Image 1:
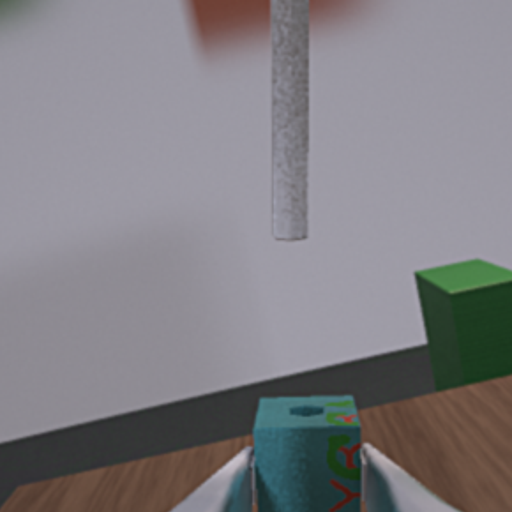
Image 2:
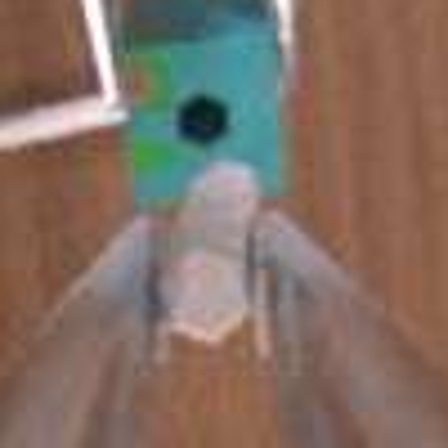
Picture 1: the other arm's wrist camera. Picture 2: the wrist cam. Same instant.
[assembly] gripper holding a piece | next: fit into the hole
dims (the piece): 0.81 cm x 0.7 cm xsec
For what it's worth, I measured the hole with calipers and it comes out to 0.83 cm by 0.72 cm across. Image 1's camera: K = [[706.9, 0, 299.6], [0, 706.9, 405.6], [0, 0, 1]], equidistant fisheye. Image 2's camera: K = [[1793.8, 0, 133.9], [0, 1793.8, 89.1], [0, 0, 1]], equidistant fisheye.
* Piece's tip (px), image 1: (290, 237)
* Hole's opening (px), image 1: (306, 410)
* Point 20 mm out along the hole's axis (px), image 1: (304, 319)
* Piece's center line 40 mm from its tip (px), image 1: (289, 42)
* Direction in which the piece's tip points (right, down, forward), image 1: [0.00, 0.89, 0.45]
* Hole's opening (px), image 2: (203, 121)
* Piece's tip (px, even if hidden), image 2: (226, 191)
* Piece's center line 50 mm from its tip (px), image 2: (215, 243)
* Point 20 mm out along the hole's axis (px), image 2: (205, 157)
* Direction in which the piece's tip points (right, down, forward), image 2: [0.07, -0.04, 1.00]
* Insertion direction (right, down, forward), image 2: [0.03, -0.21, 0.98]
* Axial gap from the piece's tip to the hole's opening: 37.3 mm
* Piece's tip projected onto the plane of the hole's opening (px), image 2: (220, 120)
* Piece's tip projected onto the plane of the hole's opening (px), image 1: (295, 410)

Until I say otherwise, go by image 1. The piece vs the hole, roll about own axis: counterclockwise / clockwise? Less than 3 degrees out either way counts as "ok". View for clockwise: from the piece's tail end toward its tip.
Counterclockwise

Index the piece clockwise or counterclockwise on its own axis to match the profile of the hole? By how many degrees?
Clockwise, 6 degrees

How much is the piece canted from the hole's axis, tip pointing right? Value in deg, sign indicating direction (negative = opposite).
-2

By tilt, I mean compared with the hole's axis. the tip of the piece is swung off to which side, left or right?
left

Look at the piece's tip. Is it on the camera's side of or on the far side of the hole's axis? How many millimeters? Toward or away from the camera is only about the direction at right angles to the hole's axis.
Far side, 0.1 mm

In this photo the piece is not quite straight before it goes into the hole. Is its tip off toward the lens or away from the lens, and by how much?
Away from the lens, 10°

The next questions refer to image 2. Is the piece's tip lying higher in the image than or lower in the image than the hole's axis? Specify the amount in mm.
Higher, 0.2 mm
